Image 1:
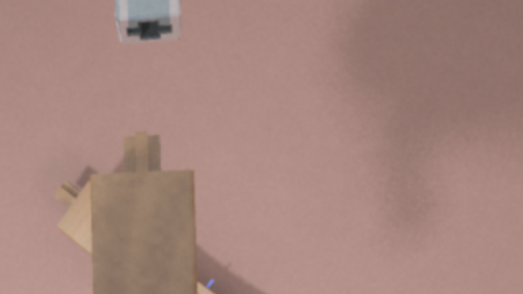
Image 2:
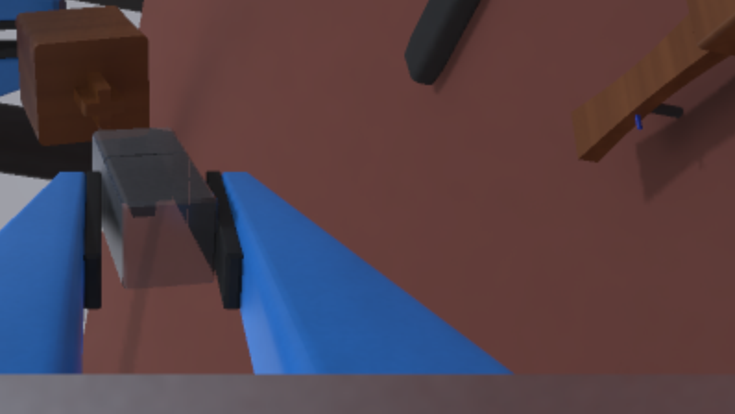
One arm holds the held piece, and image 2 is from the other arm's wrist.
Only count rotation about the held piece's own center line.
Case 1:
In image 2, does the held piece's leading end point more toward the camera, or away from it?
toward
